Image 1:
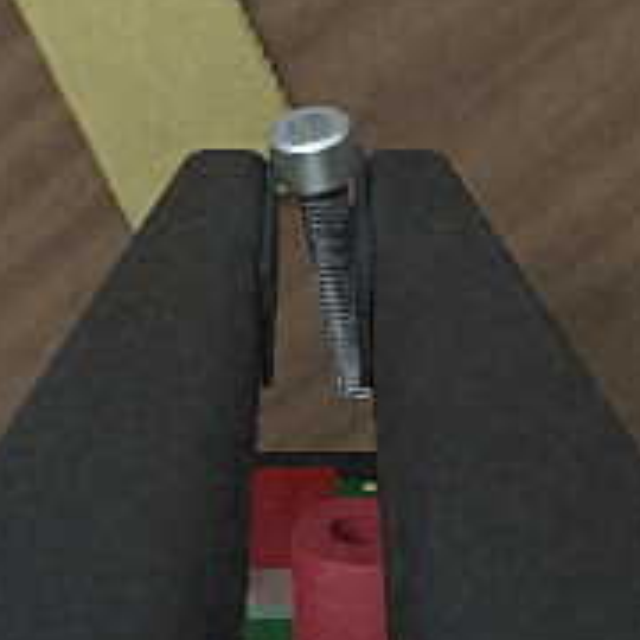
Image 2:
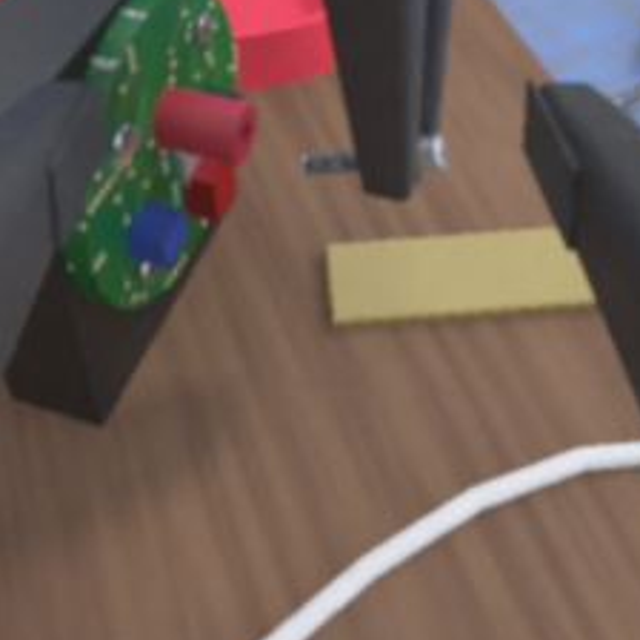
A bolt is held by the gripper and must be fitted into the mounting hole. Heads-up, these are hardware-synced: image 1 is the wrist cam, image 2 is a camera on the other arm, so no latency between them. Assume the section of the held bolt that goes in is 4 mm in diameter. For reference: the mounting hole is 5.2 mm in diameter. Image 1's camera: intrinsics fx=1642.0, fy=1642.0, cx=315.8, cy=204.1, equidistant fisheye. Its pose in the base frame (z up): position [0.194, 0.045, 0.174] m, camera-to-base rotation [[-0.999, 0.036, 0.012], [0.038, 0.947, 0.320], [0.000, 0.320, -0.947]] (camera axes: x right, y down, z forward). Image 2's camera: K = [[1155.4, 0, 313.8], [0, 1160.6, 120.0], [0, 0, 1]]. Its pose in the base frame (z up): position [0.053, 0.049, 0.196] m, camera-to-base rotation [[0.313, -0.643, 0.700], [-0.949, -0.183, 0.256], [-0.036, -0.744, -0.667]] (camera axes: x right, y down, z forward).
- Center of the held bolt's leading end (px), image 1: [362, 383]
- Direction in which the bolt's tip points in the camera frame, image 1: [0.18, 0.82, 0.55]
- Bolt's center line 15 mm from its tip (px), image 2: [385, 158]
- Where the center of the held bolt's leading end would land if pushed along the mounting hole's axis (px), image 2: [246, 151]
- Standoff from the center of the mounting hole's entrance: 11.6 mm
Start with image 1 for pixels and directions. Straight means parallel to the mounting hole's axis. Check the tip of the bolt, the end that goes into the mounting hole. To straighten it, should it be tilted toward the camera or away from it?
Toward the camera
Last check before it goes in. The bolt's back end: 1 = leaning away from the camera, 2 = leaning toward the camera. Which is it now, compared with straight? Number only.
2
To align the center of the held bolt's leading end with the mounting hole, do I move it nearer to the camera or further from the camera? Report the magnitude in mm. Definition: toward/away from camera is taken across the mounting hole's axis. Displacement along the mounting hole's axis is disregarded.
4.0 mm nearer
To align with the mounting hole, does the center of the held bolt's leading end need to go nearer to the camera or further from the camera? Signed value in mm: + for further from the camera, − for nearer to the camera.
-4.0
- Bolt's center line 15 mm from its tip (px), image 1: [331, 236]
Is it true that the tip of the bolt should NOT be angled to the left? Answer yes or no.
no
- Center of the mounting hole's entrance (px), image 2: [245, 135]
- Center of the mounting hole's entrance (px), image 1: [361, 529]
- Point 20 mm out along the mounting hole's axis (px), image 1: [363, 307]
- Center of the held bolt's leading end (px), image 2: [305, 165]
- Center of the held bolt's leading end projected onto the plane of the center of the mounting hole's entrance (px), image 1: [361, 506]
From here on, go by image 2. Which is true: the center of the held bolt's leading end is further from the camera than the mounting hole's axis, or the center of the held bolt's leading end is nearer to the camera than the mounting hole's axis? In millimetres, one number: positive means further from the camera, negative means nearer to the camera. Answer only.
2.8
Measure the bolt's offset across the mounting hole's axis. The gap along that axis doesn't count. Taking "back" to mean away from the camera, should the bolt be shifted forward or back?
forward
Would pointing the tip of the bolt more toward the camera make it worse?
No
